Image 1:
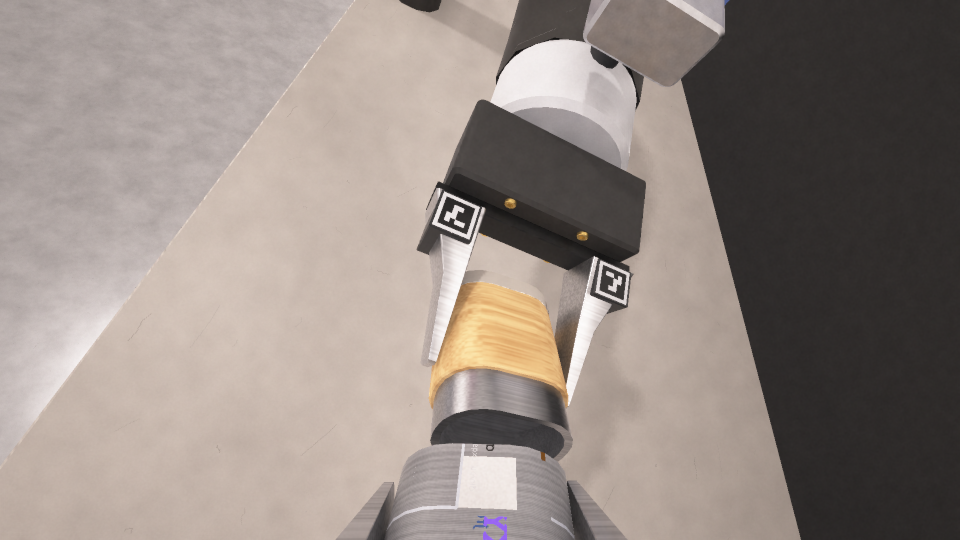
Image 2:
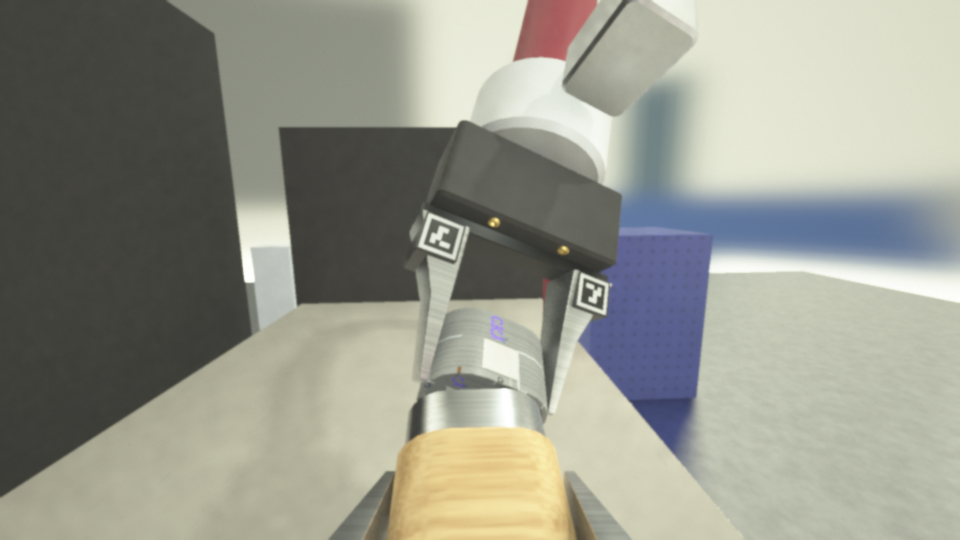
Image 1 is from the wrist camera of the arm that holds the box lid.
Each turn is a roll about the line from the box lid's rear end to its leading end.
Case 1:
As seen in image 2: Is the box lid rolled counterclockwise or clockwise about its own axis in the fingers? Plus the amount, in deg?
2.6° clockwise
